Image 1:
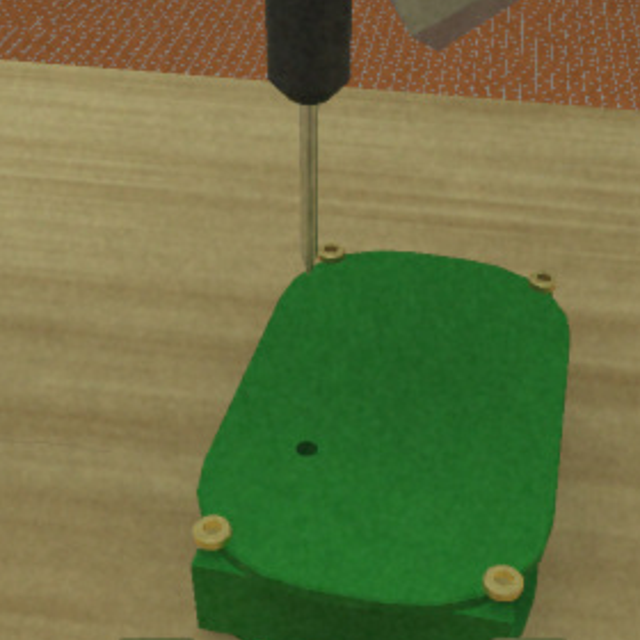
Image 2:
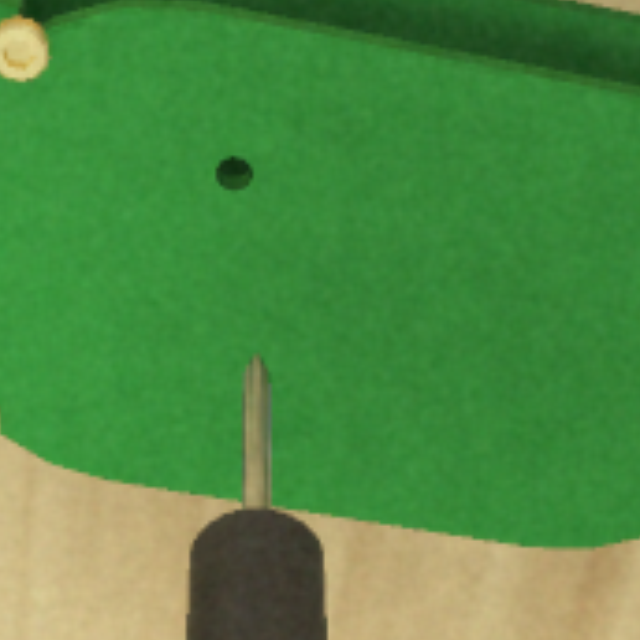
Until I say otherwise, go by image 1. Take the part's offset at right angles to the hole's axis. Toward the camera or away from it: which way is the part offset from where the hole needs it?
Away
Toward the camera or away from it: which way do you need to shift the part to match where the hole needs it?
Toward
